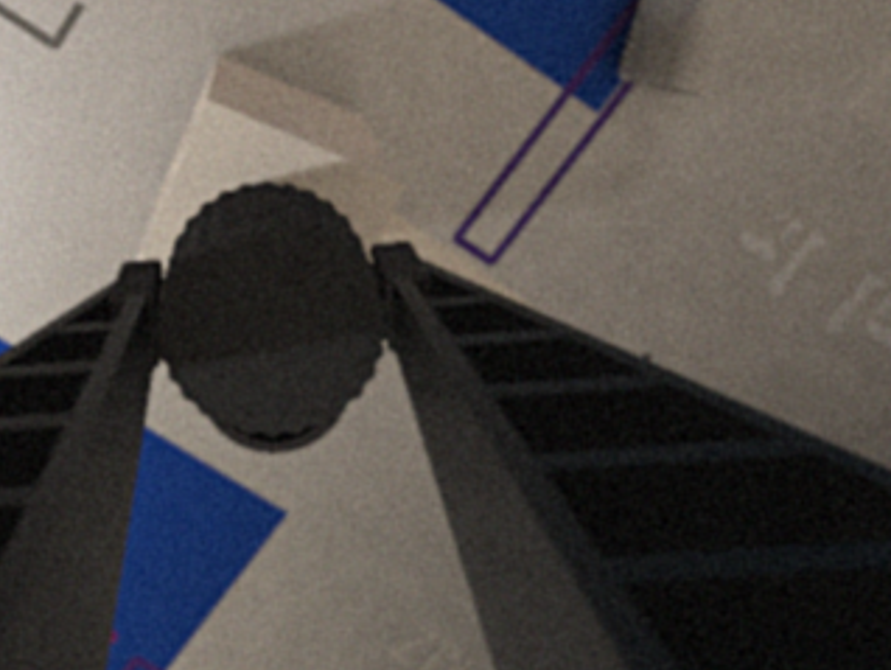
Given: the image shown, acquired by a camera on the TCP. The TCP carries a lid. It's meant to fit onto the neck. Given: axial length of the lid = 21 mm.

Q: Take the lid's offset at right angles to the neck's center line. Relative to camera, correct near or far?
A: Far
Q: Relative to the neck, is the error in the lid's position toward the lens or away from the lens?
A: Toward the lens
